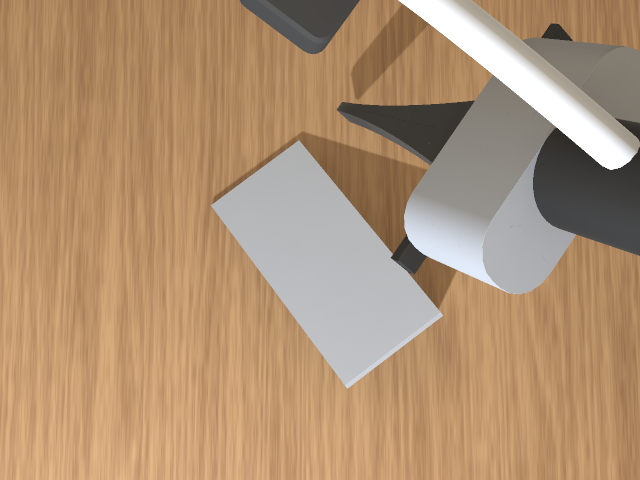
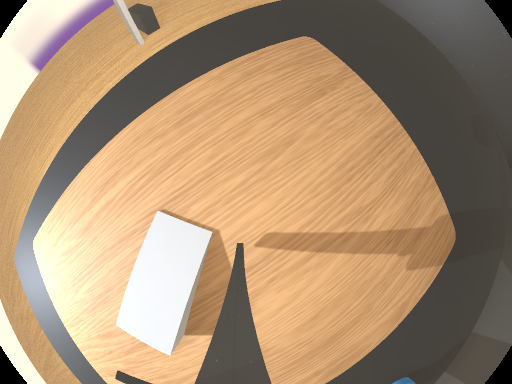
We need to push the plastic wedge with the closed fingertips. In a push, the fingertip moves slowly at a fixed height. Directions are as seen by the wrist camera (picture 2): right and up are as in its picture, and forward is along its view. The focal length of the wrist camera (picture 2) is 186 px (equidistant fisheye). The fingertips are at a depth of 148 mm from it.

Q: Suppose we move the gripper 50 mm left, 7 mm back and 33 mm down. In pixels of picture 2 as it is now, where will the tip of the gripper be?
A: [184, 281]

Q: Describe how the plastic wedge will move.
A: It slides, and turns counterclockwise by about 10° (seen from above).

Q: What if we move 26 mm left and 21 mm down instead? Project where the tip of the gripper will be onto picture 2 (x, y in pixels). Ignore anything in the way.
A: [211, 268]
